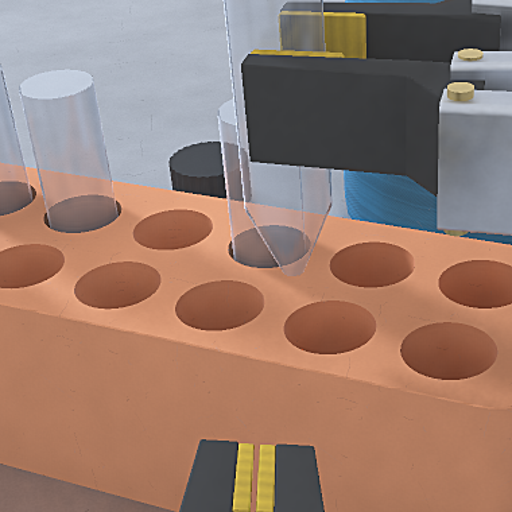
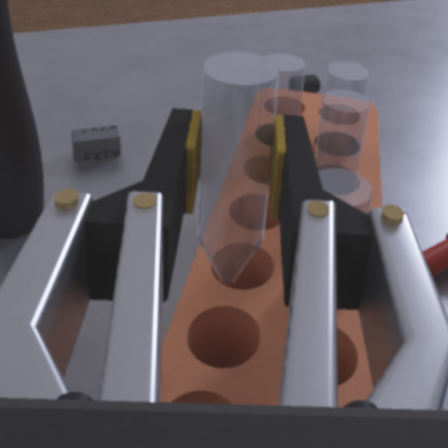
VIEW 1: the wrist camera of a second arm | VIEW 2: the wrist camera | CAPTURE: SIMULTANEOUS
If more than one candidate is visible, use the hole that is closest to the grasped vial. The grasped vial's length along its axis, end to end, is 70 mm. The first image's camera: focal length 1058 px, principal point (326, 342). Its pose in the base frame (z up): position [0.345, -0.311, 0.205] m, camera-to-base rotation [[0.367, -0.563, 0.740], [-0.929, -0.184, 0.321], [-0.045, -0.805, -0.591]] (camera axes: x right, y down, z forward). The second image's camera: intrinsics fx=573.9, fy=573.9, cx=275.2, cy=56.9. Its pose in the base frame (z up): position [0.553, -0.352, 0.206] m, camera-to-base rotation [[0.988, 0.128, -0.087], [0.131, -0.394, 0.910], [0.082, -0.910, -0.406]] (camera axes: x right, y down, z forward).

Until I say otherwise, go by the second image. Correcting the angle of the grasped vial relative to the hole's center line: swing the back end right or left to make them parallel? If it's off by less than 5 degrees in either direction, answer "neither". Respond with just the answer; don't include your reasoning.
neither

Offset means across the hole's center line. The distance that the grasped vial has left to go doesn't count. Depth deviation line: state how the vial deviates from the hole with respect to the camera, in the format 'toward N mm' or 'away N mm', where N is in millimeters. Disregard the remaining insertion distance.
away 8 mm

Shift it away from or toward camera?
Toward
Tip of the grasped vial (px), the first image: (293, 270)
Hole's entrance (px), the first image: (330, 326)
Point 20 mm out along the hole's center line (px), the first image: (326, 254)
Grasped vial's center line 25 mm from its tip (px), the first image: (286, 172)
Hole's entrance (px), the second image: (224, 335)
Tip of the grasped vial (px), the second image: (227, 277)
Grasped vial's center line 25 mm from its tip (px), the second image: (232, 211)
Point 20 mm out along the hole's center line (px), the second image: (227, 285)
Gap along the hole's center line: 15 mm
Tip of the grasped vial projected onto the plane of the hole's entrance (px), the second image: (225, 313)
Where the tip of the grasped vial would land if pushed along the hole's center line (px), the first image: (297, 323)
